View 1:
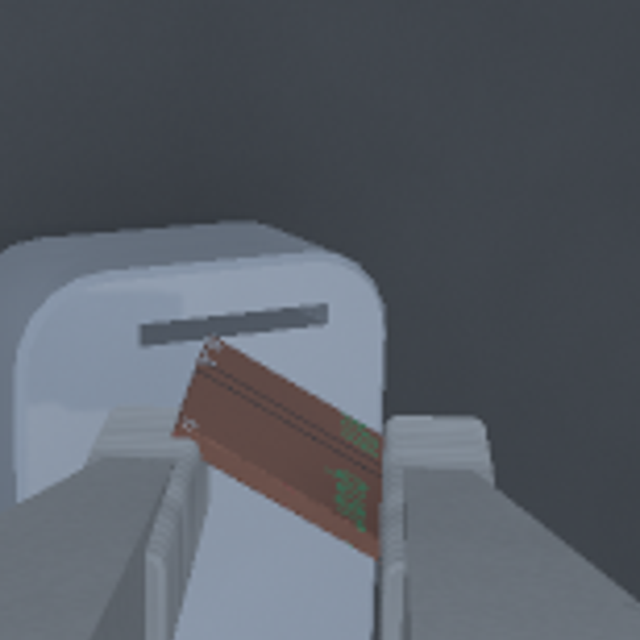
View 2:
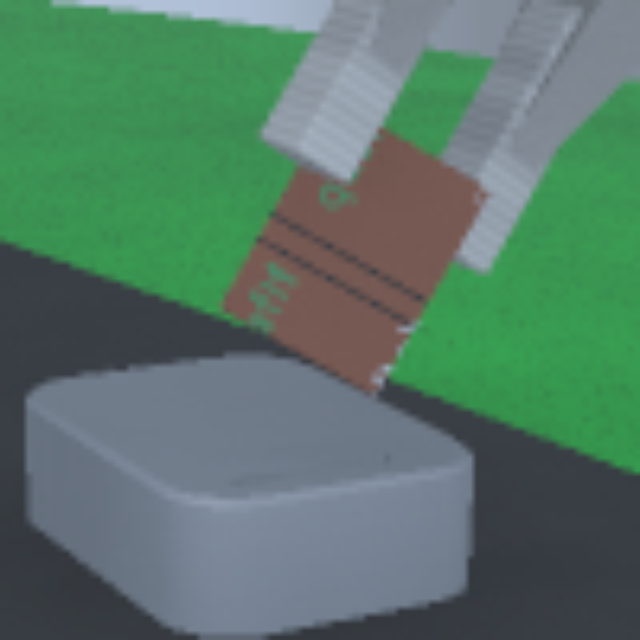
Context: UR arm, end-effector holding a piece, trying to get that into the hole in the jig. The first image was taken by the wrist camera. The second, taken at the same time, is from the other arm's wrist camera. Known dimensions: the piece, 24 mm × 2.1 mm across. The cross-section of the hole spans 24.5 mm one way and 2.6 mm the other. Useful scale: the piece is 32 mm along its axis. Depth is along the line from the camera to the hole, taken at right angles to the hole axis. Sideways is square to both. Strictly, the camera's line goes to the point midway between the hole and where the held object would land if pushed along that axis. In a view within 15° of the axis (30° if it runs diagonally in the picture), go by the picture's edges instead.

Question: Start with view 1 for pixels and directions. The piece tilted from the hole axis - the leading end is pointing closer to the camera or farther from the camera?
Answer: farther
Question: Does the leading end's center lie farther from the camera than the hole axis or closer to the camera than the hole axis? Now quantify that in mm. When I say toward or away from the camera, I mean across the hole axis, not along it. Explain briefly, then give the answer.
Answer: View 1: leading end at (301, 398), hole at (236, 324)
View 2: leading end at (297, 352), hole at (310, 470)
Let g be the gap along the axis, d the offset away from view 1's camera, and s the offset downward in view 1
s ≈ 3.9 mm
In view 1 it looks 9.9 mm out along the axis: 0.53 g + 0.85 d - 0.01 s = 9.9
In view 2 it looks 15.8 mm out along the axis: 0.95 g + 0.32 s = 15.8
Solving: g = 15.3 mm, d = 2.1 mm
So: farther, 2.1 mm
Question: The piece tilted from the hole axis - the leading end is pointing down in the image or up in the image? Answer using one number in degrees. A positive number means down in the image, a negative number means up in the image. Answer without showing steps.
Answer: -15
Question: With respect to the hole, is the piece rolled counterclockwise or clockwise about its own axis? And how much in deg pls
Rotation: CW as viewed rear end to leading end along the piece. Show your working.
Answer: Across its leading end, its midline runs from (206, 341) to (395, 453)
Matched to the hole, that would run from (191, 393) to (411, 402)
So it's rolled about 30° clockwise
So: clockwise, 30 degrees
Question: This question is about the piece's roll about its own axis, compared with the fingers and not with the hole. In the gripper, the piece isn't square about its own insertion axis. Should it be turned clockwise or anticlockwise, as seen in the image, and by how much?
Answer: anticlockwise, 30°
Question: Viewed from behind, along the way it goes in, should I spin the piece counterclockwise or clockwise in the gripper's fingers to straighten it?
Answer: counterclockwise
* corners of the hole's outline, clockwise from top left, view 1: (138, 324), (328, 303), (327, 324), (138, 347)
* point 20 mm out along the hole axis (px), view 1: (325, 369)
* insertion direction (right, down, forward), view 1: [-0.55, -0.27, 0.79]
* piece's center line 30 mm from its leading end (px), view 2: (406, 158)
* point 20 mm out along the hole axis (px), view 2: (314, 326)
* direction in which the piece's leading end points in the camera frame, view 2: [-0.49, 0.86, 0.16]
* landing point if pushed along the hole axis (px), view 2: (294, 461)
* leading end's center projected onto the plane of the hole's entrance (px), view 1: (234, 362)
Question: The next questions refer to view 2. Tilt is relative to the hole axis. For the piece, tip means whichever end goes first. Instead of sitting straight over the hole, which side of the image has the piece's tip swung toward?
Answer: Left
